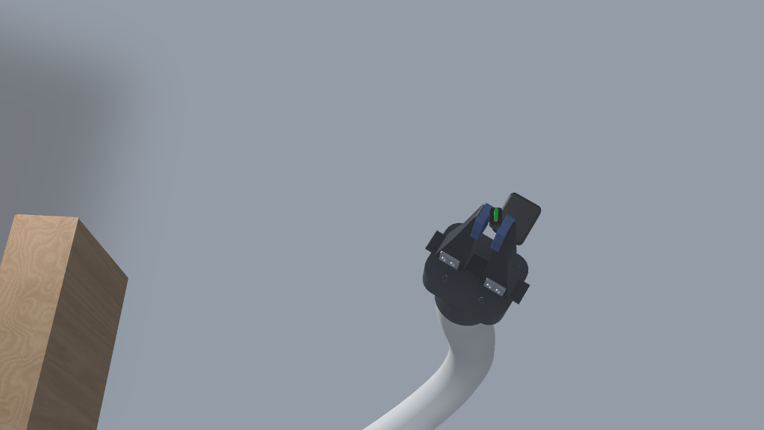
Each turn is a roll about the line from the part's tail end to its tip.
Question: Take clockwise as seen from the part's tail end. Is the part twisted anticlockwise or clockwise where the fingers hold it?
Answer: Clockwise

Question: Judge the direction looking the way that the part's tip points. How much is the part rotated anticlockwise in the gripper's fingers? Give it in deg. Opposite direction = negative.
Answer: -29.6

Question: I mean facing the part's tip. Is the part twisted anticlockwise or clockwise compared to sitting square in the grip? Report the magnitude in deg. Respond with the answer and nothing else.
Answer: 29.6° anticlockwise

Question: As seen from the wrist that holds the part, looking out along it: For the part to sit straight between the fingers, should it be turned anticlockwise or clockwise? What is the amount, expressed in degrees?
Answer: 29.6° anticlockwise
